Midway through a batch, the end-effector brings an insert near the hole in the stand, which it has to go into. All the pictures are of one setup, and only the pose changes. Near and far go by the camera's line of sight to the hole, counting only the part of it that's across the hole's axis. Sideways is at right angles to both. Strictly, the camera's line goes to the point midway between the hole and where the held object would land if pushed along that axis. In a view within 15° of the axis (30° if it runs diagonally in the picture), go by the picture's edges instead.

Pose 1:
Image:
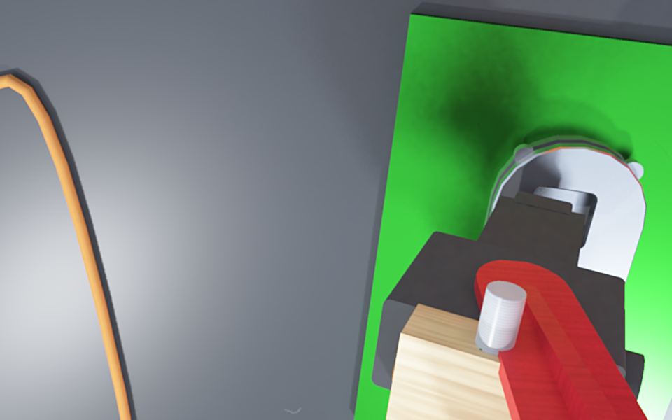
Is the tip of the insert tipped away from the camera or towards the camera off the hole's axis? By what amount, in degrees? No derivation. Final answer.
9° away
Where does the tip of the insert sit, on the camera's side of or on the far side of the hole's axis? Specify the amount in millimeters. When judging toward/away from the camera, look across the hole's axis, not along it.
2.5 mm to the camera's side
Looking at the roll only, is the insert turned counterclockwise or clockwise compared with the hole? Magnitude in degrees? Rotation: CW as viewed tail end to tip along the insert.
0°
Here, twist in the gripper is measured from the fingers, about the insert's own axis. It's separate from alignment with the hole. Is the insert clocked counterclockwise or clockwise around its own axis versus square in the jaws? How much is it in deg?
1° counterclockwise
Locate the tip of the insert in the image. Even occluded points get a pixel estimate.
(539, 221)
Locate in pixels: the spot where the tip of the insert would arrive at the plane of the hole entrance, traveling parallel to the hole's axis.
(537, 215)
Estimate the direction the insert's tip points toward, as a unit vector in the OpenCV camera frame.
[0.37, -0.32, 0.87]

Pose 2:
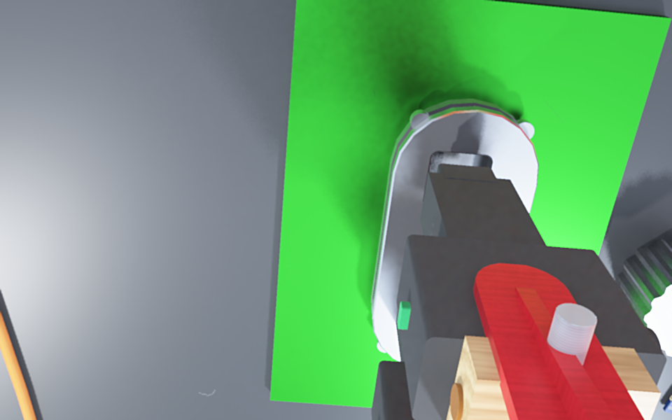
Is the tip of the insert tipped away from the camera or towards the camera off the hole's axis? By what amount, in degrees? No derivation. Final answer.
0°
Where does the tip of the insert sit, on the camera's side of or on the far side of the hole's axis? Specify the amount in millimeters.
0.0 mm
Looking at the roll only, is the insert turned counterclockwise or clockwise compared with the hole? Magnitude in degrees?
0°
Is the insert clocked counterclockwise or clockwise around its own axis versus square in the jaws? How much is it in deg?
0°
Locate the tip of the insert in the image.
(460, 189)
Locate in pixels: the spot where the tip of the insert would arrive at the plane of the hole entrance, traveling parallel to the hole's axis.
(457, 181)
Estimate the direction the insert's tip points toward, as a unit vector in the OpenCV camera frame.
[0.00, -0.45, 0.89]

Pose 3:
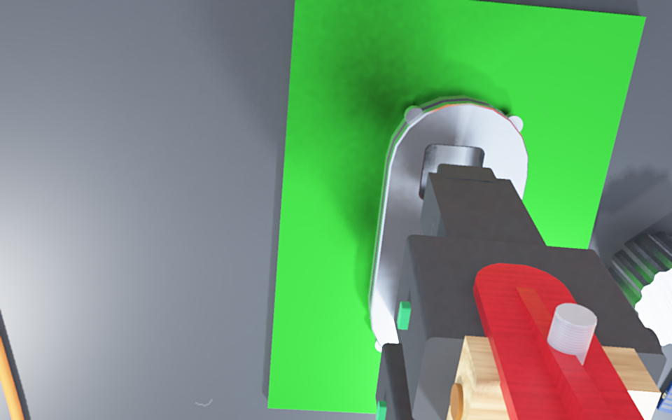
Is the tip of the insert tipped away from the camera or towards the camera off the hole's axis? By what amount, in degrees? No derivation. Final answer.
3° towards
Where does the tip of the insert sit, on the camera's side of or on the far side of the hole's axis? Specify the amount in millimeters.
0.0 mm
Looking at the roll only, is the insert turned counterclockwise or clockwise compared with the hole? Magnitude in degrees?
0°
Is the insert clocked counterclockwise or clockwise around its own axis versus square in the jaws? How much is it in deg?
0°
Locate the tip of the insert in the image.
(460, 189)
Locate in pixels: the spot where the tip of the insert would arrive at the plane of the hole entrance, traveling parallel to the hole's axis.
(451, 174)
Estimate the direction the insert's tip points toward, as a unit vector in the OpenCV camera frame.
[0.00, -0.45, 0.89]

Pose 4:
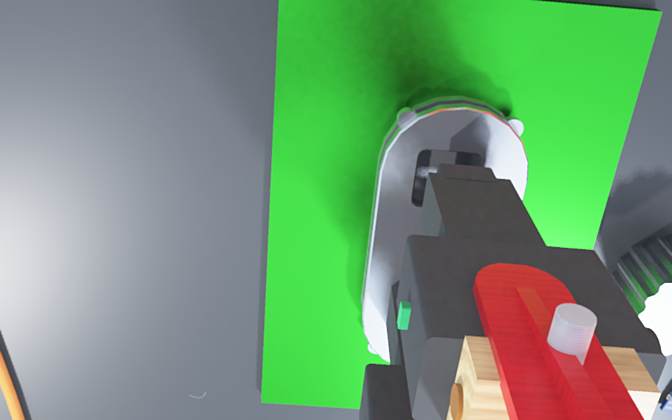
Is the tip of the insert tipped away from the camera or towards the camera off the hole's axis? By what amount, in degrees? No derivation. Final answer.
0°
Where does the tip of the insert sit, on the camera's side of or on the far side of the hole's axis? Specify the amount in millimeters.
2.7 mm to the far side
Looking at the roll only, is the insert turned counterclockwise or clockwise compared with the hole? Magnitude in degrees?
1° clockwise
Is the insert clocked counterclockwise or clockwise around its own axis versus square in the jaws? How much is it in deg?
0°
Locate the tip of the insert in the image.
(460, 189)
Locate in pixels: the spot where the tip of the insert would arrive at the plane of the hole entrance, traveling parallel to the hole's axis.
(459, 185)
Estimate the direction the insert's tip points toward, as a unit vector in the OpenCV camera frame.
[0.00, -0.45, 0.89]

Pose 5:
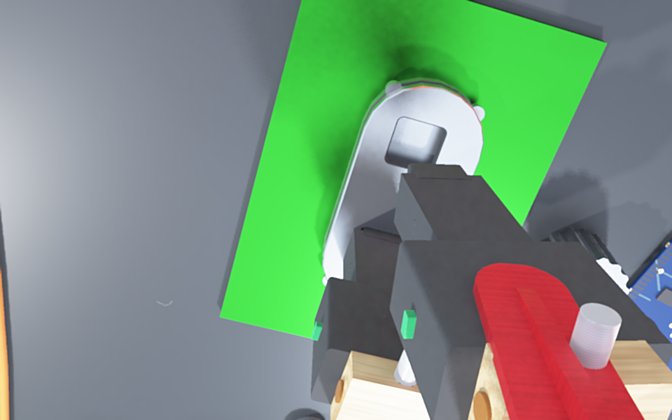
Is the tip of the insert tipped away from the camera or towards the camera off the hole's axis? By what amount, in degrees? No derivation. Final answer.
3° towards
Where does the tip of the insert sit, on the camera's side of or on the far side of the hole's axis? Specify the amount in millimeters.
4.9 mm to the camera's side
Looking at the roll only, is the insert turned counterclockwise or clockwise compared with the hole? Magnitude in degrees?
11° counterclockwise
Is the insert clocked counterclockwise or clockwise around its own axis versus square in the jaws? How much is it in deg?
0°
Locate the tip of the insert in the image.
(430, 187)
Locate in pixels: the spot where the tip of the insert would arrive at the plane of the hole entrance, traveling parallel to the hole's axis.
(413, 130)
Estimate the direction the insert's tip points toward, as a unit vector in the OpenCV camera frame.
[-0.14, -0.46, 0.88]

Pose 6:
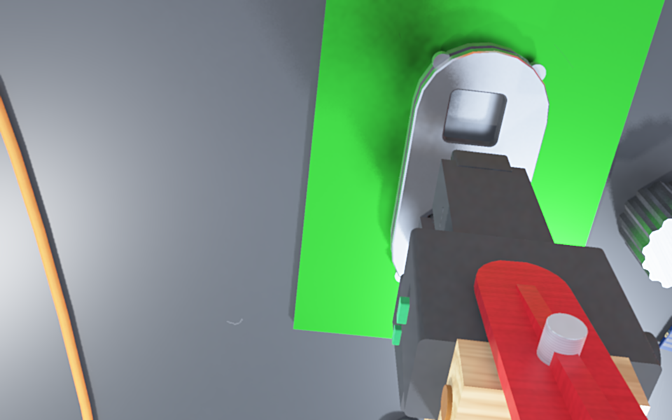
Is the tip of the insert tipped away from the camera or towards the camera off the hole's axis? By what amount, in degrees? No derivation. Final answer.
1° towards
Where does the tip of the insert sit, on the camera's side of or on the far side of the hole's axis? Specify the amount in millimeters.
2.5 mm to the far side
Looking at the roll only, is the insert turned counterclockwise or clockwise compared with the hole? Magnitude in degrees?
1° counterclockwise
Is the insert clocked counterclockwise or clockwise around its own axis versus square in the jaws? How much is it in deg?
0°
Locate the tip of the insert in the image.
(474, 175)
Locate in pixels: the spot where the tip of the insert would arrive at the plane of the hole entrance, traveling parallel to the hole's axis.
(458, 134)
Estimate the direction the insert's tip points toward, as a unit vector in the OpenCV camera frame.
[0.06, -0.51, 0.86]

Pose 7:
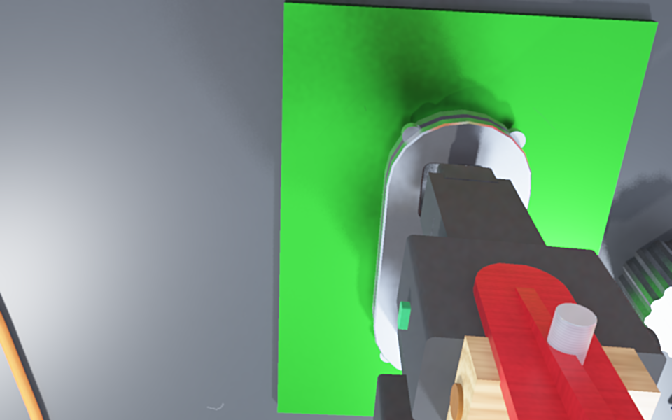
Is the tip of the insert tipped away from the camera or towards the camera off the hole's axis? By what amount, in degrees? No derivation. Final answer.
0°
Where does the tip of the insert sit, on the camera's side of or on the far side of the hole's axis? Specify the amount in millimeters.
2.3 mm to the camera's side
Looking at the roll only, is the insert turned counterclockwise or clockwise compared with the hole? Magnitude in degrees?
2° clockwise
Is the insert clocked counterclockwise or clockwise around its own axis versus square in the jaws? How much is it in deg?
0°
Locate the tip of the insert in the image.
(460, 189)
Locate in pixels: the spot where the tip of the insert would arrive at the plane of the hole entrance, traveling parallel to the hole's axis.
(457, 181)
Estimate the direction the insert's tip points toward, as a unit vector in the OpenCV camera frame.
[0.00, -0.45, 0.89]
